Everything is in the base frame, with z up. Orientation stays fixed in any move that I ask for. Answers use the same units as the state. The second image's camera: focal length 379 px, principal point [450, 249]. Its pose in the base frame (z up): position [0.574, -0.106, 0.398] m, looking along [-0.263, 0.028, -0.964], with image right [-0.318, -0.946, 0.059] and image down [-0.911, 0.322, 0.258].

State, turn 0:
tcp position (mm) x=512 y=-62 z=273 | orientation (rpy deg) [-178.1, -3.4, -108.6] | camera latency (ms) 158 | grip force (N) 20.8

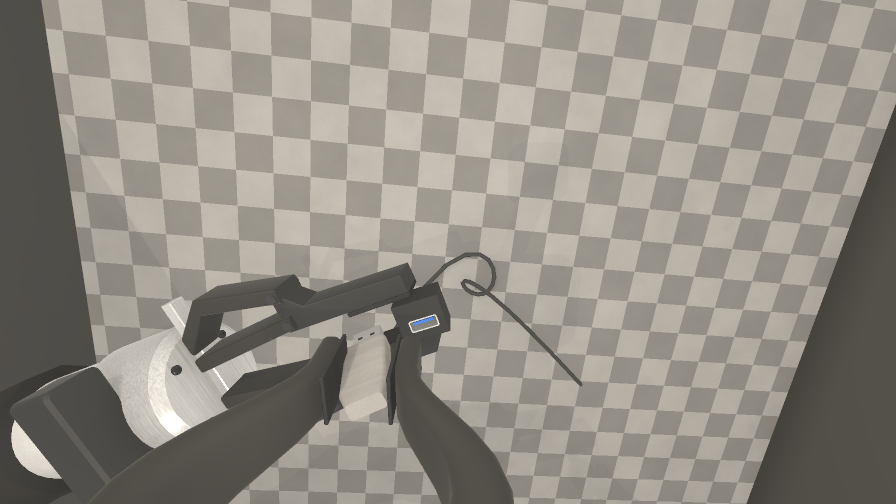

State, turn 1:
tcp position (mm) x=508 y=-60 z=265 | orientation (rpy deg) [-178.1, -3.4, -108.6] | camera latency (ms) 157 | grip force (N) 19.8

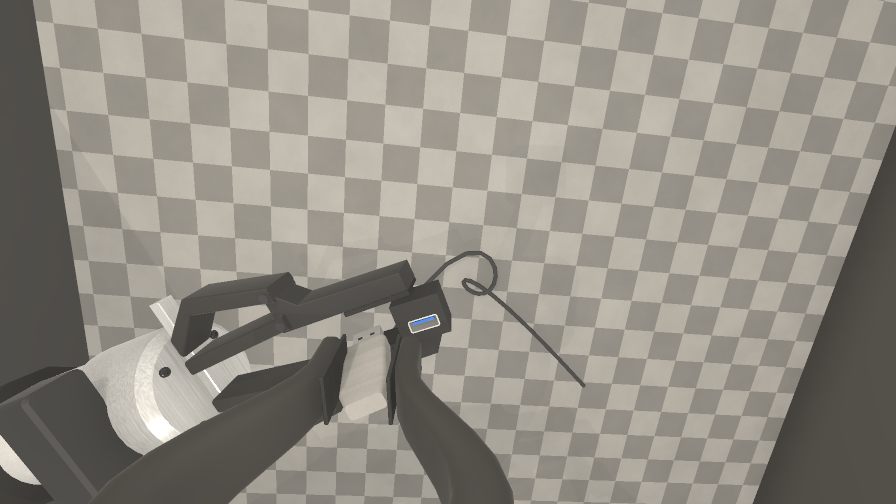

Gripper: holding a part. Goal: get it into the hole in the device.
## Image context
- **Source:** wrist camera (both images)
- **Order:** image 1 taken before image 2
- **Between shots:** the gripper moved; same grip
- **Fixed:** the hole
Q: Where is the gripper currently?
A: x=508 y=-60 z=265
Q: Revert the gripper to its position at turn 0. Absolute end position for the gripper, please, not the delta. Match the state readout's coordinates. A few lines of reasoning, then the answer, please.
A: Now at x=508 y=-60 z=265
Move by x=4 y=-2 z=8
x: 508 + 4 = 512
y: -60 - 2 = -62
z: 265 + 8 = 273
=> x=512 y=-62 z=273
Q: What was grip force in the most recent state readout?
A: 19.8 N
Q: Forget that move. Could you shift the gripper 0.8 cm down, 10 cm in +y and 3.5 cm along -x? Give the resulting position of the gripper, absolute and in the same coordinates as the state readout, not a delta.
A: x=473 y=40 z=257
